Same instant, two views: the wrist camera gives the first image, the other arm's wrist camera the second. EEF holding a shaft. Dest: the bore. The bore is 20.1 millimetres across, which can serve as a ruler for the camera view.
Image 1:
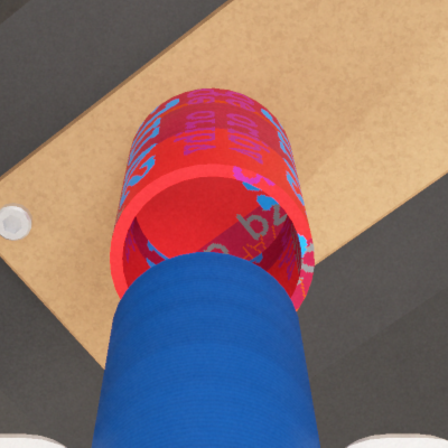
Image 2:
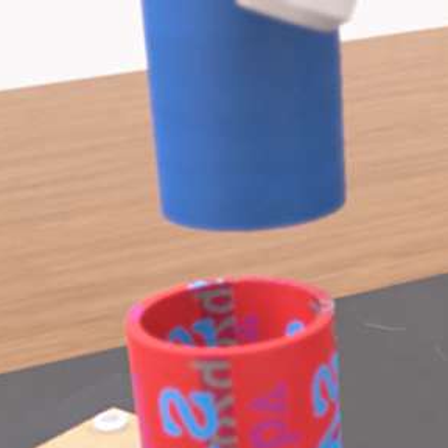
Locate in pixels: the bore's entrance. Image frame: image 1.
[212, 260]

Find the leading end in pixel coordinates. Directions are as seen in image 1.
[205, 338]

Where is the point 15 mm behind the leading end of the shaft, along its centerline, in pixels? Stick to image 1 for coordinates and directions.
[205, 418]

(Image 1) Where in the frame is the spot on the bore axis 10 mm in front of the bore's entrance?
[212, 300]

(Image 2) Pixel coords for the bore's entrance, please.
[230, 312]

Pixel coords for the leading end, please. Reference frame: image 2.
[253, 203]

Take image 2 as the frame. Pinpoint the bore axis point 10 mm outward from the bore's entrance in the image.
[222, 224]

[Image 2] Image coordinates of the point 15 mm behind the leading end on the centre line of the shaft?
[243, 59]

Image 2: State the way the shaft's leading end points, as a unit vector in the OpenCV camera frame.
[0.06, 0.91, 0.41]

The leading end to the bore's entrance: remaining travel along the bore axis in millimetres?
12.1 mm

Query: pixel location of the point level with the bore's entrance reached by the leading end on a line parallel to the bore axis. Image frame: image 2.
[261, 310]

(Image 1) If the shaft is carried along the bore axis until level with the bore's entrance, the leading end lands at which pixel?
[205, 288]

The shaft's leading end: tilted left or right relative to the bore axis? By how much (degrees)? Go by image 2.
0°

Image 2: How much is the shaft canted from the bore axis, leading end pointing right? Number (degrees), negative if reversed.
0

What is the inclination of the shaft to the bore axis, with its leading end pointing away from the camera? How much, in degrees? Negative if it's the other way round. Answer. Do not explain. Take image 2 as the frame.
0
